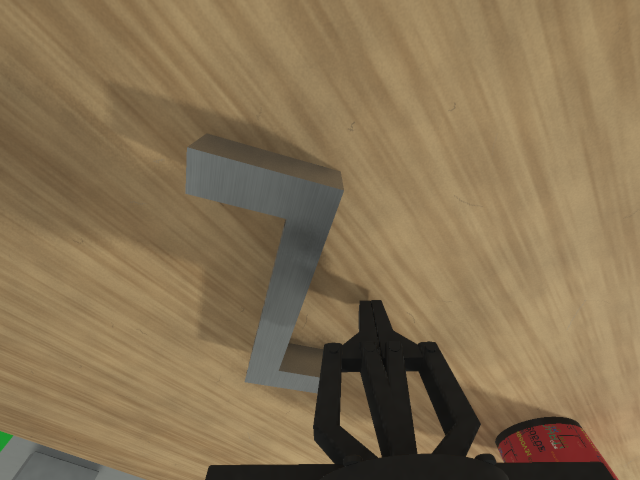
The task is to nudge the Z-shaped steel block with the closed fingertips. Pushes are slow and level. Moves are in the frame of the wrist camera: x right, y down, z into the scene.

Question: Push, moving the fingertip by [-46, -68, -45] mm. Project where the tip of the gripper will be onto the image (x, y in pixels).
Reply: [265, 148]

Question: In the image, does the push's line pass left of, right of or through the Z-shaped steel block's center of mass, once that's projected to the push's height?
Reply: Right of it

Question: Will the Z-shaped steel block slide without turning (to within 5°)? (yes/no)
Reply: no

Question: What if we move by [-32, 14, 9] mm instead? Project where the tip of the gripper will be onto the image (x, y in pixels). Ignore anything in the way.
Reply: [309, 327]
